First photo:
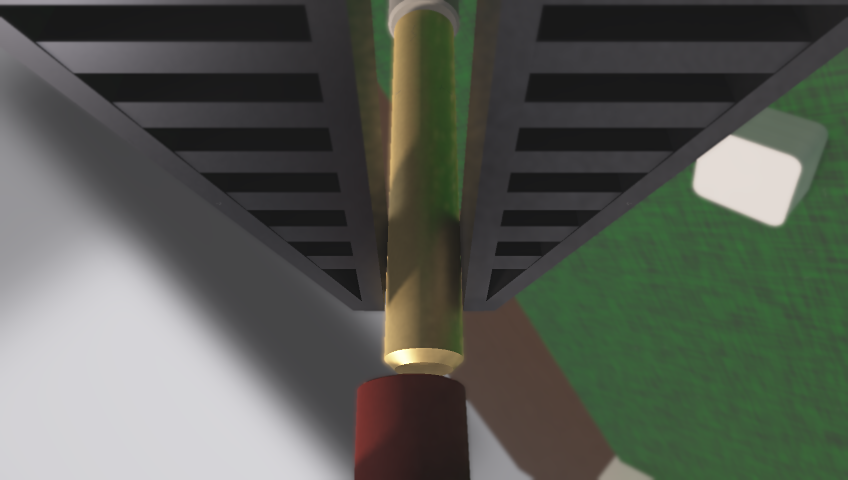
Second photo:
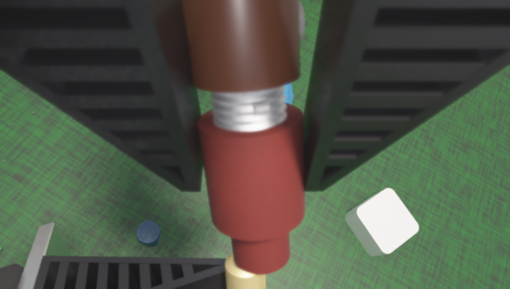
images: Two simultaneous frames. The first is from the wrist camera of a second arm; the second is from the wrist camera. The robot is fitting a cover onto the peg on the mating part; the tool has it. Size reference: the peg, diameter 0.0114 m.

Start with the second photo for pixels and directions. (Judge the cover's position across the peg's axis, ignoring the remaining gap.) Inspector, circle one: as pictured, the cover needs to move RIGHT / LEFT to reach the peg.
Left
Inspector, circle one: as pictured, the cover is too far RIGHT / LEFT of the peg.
Right
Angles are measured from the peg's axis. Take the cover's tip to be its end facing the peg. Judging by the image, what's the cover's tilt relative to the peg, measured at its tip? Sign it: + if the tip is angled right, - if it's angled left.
3°
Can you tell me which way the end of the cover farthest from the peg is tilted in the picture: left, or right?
Left
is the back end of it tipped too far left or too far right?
left
